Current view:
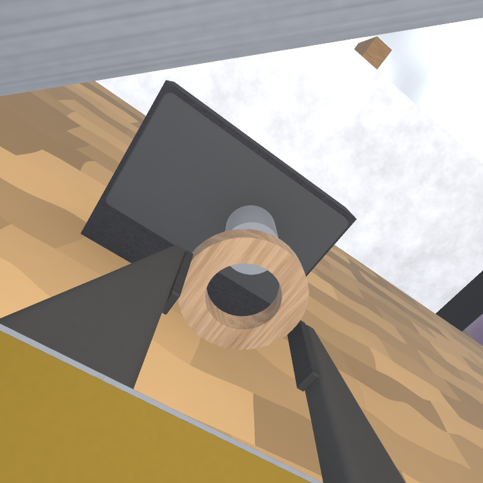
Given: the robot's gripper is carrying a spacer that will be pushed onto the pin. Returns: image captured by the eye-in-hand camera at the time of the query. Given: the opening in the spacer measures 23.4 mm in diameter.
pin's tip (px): (251, 249)
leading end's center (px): (242, 285)
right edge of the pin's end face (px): (280, 248)
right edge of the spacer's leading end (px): (304, 283)
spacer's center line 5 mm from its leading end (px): (243, 294)
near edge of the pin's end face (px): (251, 222)
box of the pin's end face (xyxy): [223, 222, 280, 274]
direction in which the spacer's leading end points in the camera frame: [-0.03, -0.40, 0.92]
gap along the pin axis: 24 mm
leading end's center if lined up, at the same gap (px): (253, 280)
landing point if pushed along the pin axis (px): (243, 254)
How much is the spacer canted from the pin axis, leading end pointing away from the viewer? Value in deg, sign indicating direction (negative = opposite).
-1
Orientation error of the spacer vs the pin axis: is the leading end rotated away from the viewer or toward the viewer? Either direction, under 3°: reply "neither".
neither
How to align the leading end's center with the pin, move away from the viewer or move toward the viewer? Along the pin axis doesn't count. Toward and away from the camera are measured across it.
toward
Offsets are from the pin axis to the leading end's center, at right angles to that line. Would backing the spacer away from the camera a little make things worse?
Yes
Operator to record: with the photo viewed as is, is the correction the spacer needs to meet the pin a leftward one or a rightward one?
Rightward
